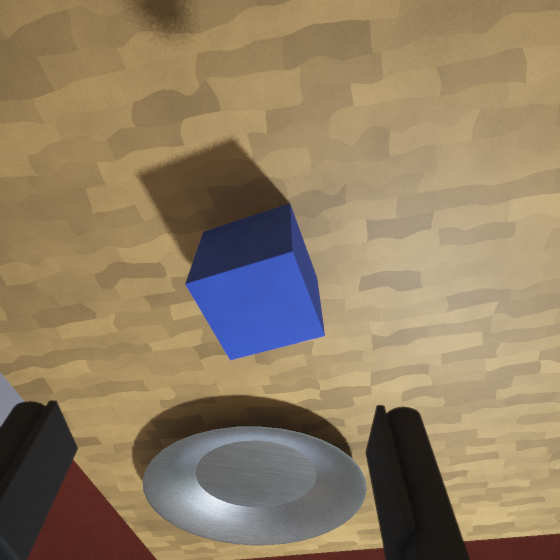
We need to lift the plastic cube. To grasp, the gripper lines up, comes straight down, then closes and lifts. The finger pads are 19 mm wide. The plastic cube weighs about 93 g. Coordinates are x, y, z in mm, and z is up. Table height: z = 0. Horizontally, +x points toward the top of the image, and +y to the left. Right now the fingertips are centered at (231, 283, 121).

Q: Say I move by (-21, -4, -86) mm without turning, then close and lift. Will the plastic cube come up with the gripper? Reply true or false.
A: true

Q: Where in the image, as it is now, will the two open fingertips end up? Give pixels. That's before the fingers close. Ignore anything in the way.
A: (173, 290) and (338, 293)
